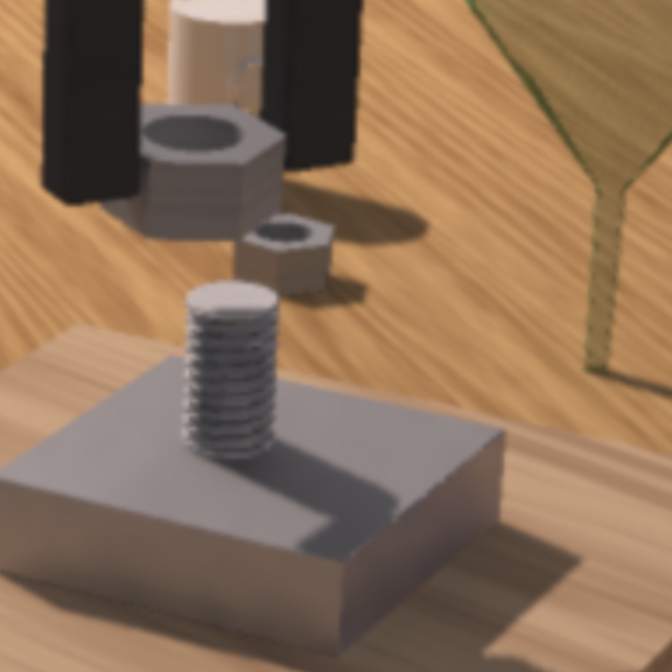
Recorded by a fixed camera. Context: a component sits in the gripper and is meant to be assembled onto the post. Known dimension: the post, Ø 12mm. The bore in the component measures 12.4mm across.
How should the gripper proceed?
Swing the component's upper end 3° away from the camera, pivoting on its lower end. Move the component 5.7 mm right and 1.9 mm away from the camera. Then slide it straight on.
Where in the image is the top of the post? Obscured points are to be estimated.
x=233, y=297
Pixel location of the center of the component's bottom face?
x=189, y=211
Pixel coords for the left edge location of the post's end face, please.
x=186, y=295
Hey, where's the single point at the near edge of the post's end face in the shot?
x=232, y=314
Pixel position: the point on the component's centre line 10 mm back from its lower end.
x=193, y=134
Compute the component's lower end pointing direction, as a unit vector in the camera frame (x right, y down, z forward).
[-0.02, 0.88, 0.48]
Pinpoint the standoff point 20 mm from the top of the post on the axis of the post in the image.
x=239, y=142
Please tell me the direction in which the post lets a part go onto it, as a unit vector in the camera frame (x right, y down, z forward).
[-0.01, 0.90, 0.44]
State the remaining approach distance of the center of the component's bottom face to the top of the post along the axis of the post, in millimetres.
11.7 mm
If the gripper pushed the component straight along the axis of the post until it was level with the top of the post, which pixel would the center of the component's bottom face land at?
x=186, y=301
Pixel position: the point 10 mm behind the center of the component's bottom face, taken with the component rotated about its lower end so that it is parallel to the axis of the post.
x=192, y=133
